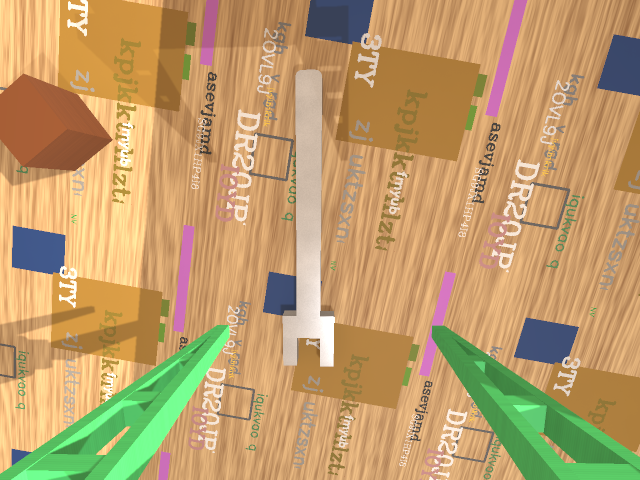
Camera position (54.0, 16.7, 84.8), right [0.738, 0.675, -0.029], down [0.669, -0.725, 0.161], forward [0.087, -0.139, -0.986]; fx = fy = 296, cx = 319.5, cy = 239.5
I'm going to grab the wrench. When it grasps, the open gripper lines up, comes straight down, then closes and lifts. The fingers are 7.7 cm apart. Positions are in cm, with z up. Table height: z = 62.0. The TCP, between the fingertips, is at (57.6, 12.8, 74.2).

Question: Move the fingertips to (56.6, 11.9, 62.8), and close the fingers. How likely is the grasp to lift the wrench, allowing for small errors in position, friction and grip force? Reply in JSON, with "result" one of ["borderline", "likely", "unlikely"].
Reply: {"result": "likely"}
